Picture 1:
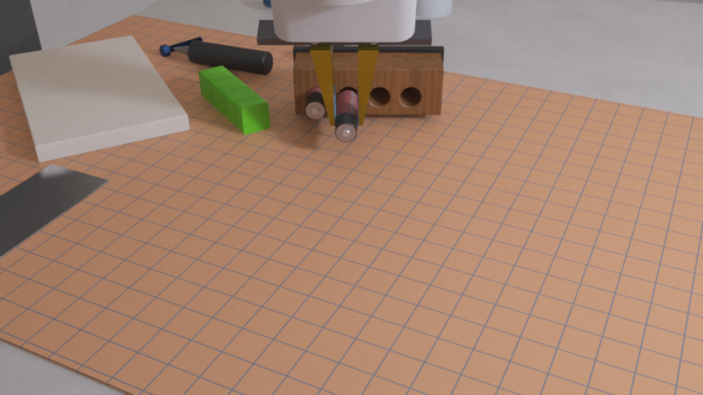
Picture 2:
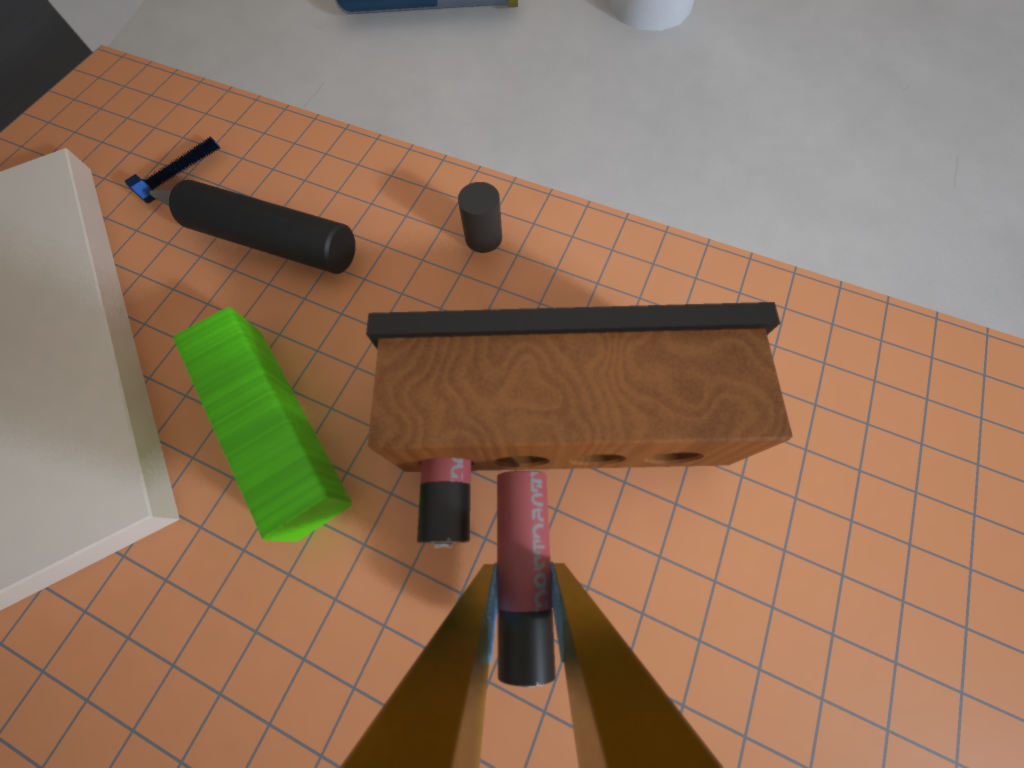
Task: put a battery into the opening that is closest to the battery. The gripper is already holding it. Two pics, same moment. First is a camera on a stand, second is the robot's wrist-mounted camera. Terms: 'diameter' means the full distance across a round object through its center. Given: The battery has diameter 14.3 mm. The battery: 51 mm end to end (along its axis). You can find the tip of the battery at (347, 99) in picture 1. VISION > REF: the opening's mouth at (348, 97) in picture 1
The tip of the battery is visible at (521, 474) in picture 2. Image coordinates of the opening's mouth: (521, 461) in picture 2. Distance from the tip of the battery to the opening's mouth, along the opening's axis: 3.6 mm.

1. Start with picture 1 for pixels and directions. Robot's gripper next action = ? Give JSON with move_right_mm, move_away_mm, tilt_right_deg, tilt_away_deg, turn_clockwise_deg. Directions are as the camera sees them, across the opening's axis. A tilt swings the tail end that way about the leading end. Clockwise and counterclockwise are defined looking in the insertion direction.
{"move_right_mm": 0.1, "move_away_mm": 0.0, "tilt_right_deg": 0, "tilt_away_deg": 0, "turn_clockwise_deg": 0}
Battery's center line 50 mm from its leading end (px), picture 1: (345, 132)
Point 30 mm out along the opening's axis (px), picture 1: (347, 116)
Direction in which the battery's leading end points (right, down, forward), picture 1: [0.02, -0.54, 0.84]
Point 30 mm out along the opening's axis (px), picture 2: (524, 574)
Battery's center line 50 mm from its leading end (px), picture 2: (526, 679)
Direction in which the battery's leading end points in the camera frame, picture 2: [-0.02, -0.93, 0.36]
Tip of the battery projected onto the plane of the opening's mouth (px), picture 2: (521, 461)
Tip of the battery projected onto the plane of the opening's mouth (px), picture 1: (348, 97)
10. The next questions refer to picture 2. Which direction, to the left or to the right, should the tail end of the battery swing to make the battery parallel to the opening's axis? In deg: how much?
0 degrees
